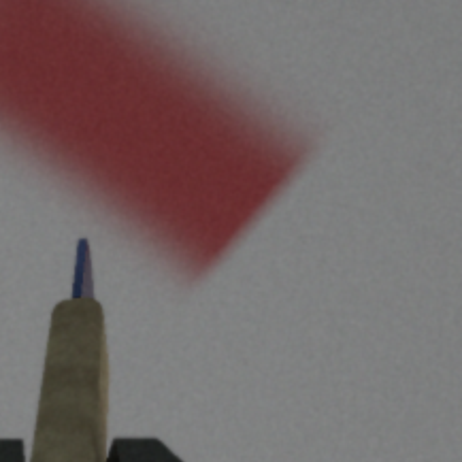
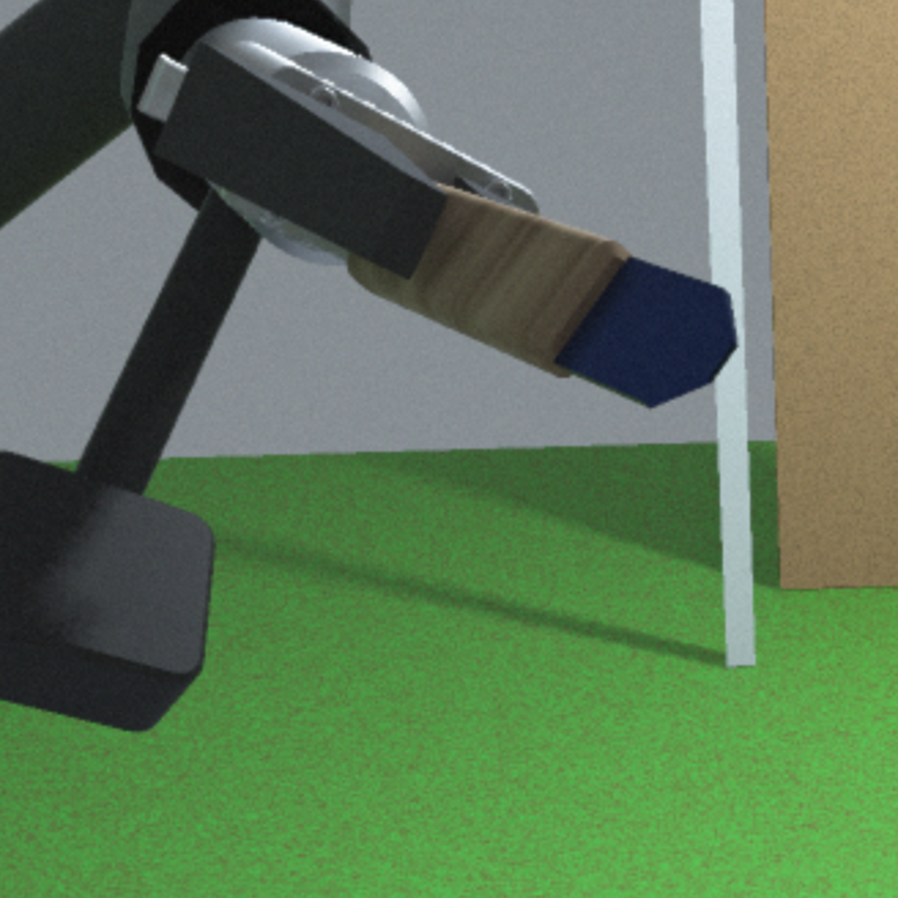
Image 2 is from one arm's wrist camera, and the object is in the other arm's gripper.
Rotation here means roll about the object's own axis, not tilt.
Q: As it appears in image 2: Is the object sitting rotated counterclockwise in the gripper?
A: no
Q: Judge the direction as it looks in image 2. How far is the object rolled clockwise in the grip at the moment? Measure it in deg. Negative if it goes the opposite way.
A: 14.6
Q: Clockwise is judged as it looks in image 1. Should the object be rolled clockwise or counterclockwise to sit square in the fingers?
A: clockwise
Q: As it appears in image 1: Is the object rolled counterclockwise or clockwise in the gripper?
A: counterclockwise
